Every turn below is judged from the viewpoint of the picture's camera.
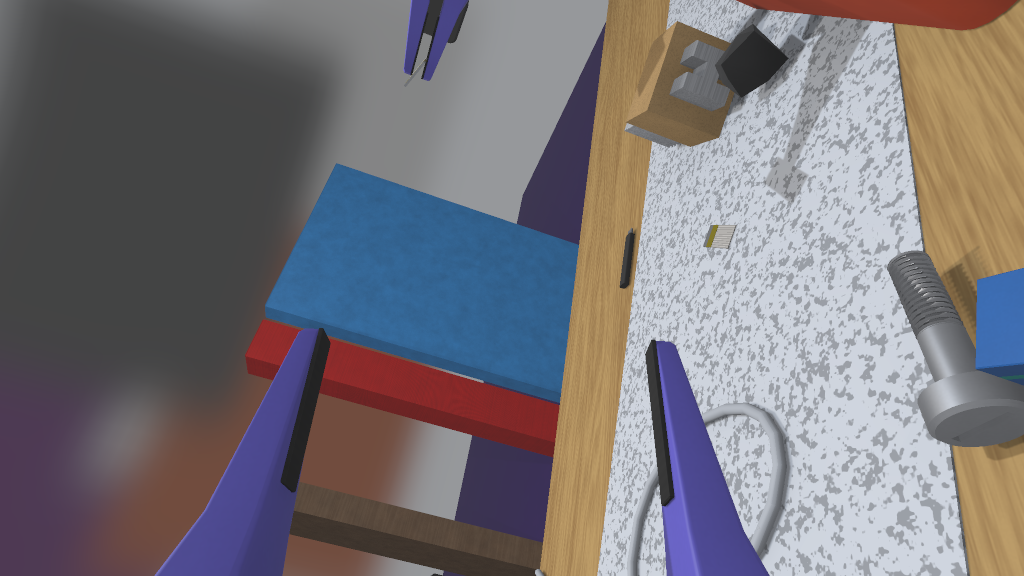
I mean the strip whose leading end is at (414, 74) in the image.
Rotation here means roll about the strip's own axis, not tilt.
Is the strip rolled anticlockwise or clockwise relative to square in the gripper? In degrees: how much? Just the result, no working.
24° clockwise

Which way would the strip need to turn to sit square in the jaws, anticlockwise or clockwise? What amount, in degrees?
24° anticlockwise
